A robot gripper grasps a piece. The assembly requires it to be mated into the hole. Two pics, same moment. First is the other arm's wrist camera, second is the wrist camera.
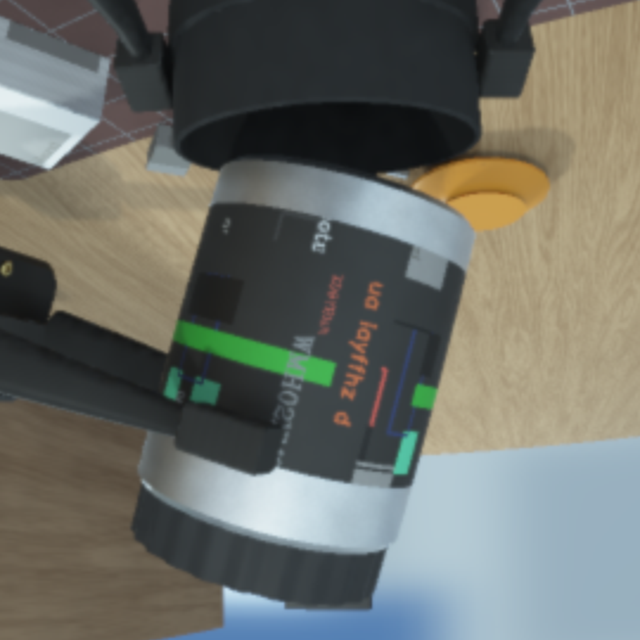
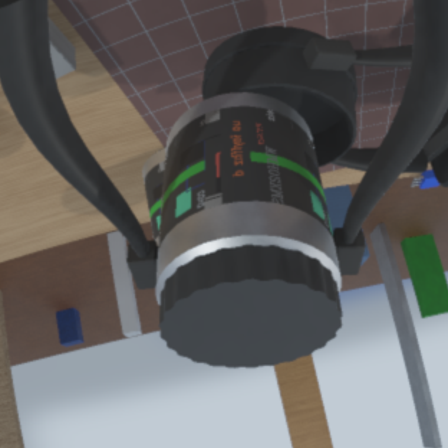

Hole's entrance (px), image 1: [327, 146]
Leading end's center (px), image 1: [349, 198]
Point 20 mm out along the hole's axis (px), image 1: [331, 235]
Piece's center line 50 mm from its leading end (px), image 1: [295, 401]
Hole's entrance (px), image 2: [278, 134]
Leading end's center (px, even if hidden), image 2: [239, 149]
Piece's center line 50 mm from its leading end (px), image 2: [245, 237]
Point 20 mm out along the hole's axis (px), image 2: [277, 172]
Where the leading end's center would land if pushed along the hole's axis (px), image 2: [240, 133]
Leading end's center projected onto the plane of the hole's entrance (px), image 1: [347, 162]
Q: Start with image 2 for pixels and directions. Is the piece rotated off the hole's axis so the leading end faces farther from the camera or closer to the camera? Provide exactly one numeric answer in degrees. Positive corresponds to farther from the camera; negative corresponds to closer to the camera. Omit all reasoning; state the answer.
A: +16
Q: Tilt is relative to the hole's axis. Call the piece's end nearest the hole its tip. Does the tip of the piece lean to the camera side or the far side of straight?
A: It leans to the far side, by 16°.
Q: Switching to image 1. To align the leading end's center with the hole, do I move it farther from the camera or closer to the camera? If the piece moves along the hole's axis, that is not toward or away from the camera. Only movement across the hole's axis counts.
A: Closer
